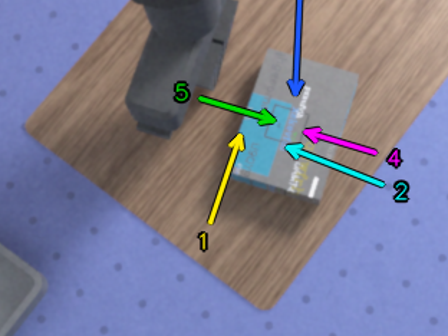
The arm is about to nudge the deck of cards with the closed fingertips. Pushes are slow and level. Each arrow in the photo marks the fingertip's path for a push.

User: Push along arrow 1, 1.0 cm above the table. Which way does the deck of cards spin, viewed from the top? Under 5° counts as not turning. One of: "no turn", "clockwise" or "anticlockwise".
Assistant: clockwise

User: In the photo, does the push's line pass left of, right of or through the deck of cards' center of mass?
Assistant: Left of it

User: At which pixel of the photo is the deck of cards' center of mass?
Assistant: (293, 126)

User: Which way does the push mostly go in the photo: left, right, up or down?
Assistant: up
